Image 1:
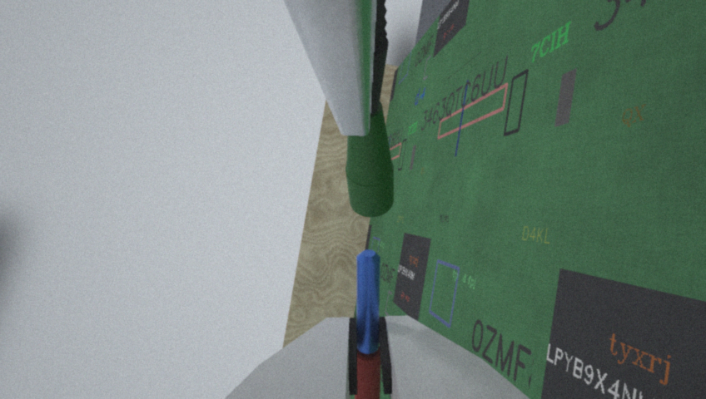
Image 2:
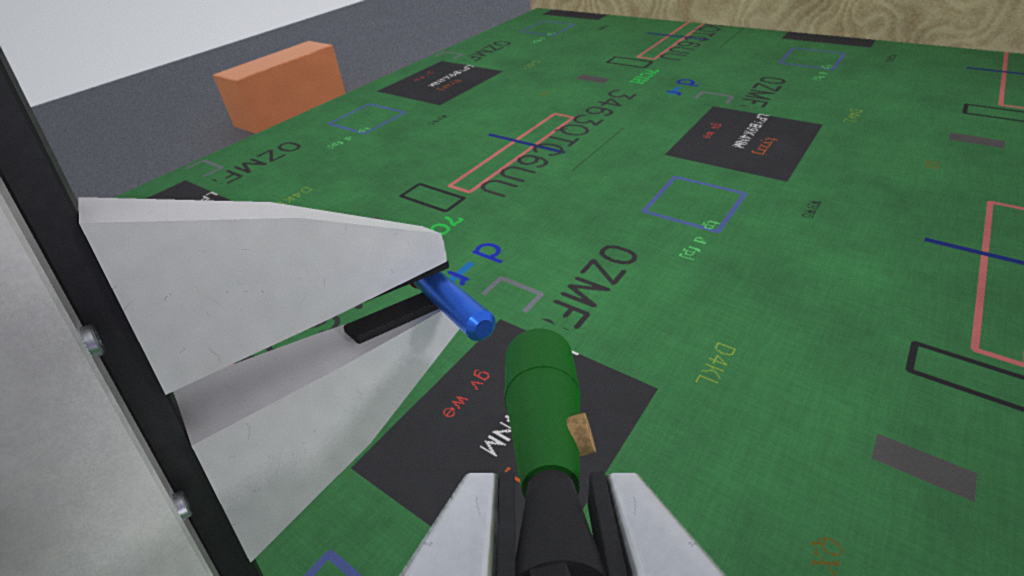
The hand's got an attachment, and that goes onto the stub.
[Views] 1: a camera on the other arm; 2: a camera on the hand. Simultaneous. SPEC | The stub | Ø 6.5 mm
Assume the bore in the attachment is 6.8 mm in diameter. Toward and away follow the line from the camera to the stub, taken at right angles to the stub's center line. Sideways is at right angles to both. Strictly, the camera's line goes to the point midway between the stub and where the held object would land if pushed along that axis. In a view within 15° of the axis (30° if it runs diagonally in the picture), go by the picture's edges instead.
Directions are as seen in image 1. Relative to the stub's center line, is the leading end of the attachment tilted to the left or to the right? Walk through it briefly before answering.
Leading end at (371, 200)
20 mm back along its center line: (367, 146)
If it were straight, that would be at (372, 126)
The difference has a component of 4.2 px to the left
At about 4.18 px/mm, that's 4.2 / 4.18 = 1.0 mm
Its tail end leans asin(1.0 / 20) = 3° that way, so its leading end points to the right
Answer: right

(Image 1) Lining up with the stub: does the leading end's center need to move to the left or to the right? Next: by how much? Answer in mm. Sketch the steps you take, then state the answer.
Leading end at (371, 200), stub at (368, 253)
Gap along the axis ≈ 13.9 mm
Pushed straight on, it lands at (371, 246)
Its miss has a component of 2.5 px to the right
Scale that way ≈ 3.65 px/mm
Offset = 2.5 / 3.65 = 0.7 mm
Answer: left, 0.7 mm

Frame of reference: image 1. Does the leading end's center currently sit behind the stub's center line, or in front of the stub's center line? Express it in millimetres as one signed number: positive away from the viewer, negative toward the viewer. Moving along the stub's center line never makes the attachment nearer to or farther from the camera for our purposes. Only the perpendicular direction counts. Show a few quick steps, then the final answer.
Image 1: leading end at (371, 200), stub at (368, 253)
Image 2: leading end at (538, 357), stub at (483, 328)
Let g be the gap along the axis, d the offset away from image 1's camera, and s the offset to the right in image 1
s ≈ 0.7 mm
In image 1 it looks 14.0 mm out along the axis: 0.87 g + 0.49 d = 14.0
In image 2 it looks -2.7 mm across the axis (down is positive): -0.82 d + 0.57 s = -2.7
Solving: g = 14.0 mm, d = 3.8 mm
Answer: 3.8

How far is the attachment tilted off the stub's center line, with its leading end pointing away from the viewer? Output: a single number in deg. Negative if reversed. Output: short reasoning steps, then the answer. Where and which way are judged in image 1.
If it were straight, the attachment would be seen about 68° from end-on
It's seen about 39° from end-on
Its tail end leans 68 - 39 = 29° toward the viewer, so its leading end points away from the viewer
Answer: 29
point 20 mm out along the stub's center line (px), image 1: (369, 183)
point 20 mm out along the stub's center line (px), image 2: (538, 377)
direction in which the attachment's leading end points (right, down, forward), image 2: [0.00, -0.39, 0.92]
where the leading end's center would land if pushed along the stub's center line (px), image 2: (501, 325)

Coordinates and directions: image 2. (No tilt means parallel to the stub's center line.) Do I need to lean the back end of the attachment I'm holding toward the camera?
No.
